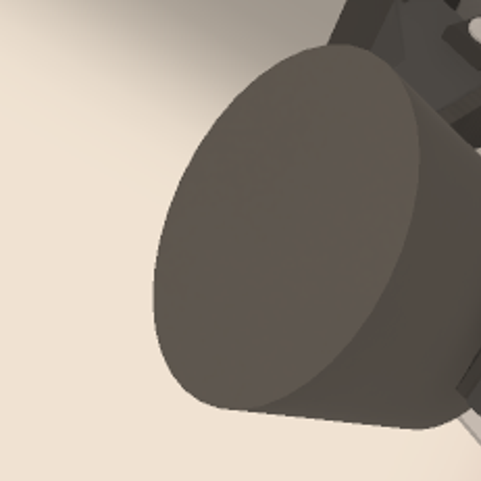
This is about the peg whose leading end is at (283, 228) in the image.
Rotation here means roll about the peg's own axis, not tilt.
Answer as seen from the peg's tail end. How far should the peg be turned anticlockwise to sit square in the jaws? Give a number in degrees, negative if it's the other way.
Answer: +17
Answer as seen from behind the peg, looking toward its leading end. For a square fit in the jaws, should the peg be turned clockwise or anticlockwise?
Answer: Anticlockwise
